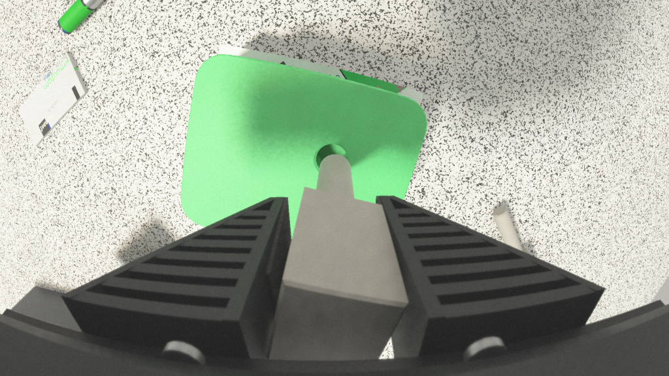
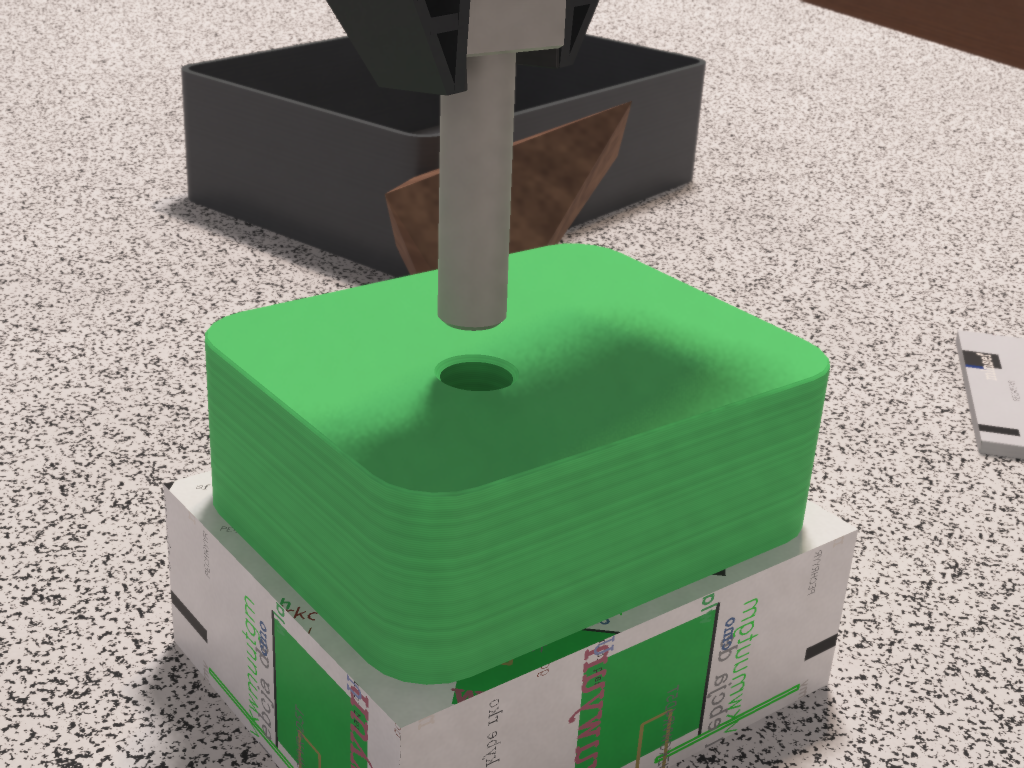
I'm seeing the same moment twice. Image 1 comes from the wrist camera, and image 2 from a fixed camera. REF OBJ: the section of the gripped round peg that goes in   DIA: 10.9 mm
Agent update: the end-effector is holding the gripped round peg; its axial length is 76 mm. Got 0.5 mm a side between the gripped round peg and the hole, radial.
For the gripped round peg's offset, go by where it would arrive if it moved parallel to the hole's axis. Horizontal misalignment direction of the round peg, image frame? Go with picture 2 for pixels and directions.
left
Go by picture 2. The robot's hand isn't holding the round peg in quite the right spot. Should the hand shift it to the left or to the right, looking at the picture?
It should shift it to the right.
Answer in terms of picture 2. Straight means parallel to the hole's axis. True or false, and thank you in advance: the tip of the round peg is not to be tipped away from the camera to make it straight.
False
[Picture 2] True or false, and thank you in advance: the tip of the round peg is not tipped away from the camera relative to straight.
True
